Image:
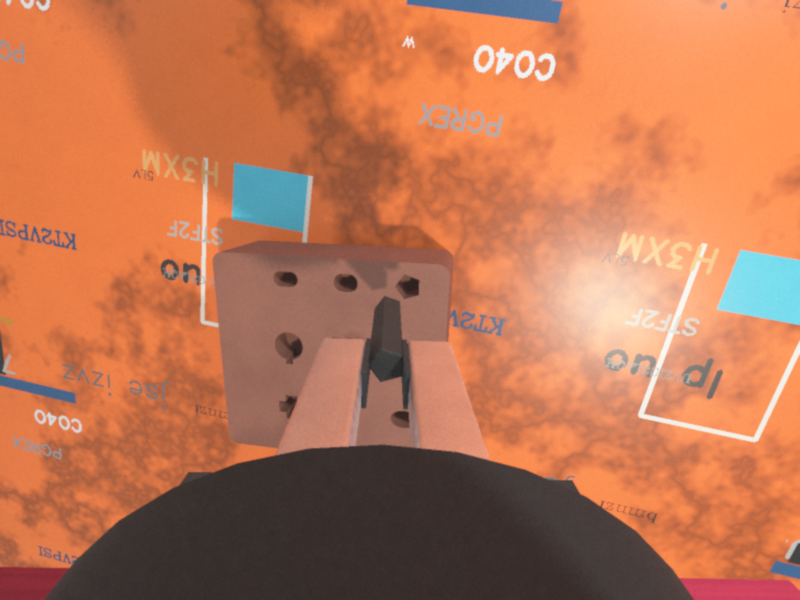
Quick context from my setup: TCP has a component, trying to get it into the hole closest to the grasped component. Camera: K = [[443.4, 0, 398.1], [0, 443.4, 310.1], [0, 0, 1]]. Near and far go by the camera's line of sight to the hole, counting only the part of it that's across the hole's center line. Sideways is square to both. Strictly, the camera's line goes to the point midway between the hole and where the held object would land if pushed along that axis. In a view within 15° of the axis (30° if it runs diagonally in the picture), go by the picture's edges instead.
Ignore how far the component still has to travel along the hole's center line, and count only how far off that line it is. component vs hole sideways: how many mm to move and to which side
2 mm, right

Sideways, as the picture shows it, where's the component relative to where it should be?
Too far left

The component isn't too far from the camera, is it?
Yes, it is.

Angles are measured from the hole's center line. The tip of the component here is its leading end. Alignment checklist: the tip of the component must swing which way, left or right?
right

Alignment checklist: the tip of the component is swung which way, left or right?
left
